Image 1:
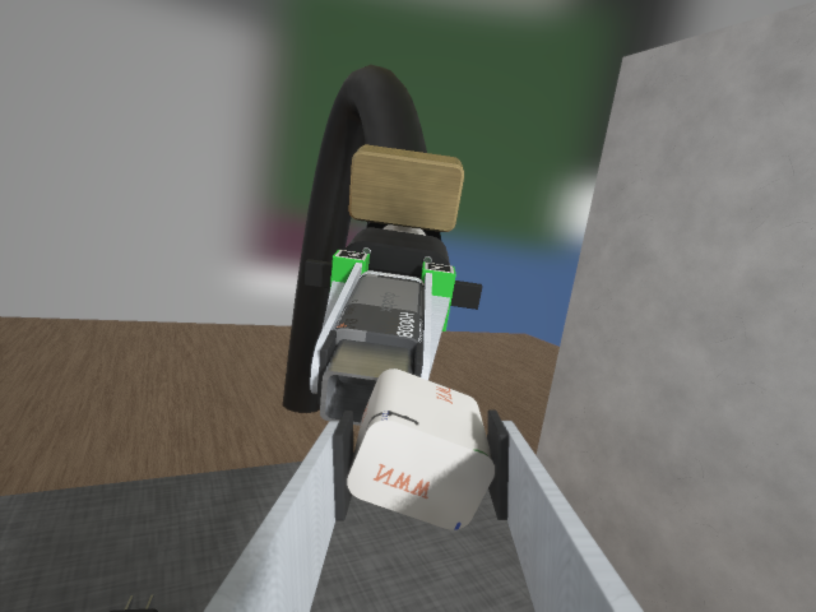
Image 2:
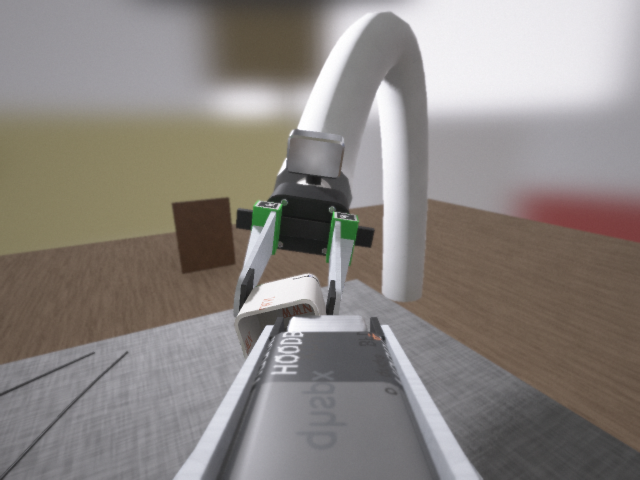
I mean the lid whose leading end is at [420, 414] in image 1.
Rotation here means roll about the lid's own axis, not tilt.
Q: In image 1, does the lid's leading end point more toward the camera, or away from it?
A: Away
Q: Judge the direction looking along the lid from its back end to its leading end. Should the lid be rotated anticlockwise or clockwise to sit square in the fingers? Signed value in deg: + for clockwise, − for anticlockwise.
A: -22.6
